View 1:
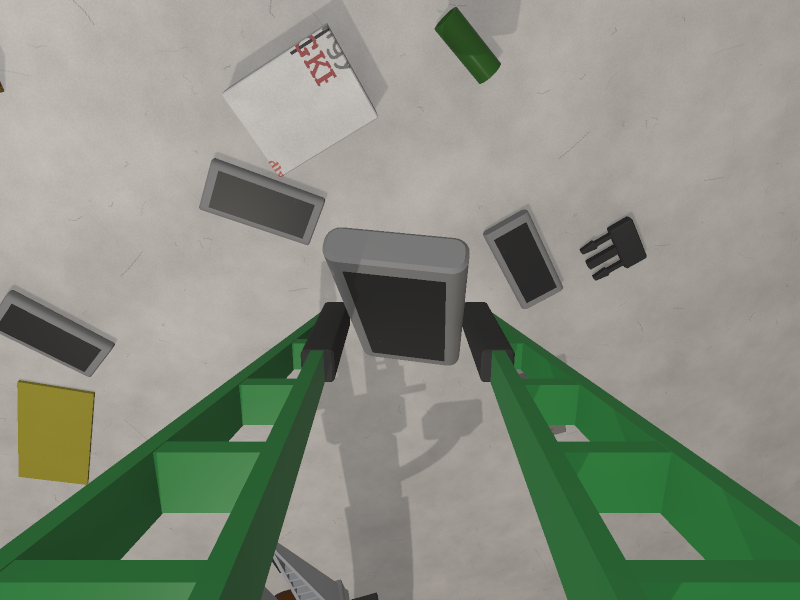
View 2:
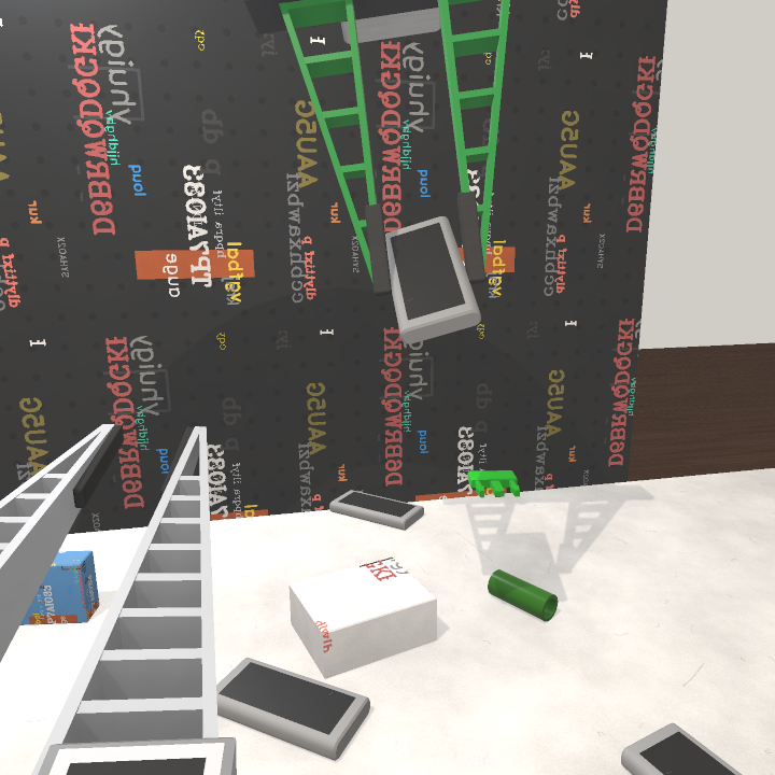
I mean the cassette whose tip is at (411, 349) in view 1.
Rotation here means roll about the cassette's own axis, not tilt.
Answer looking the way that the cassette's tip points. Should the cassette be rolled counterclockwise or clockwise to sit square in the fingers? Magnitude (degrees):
Counterclockwise, 9°
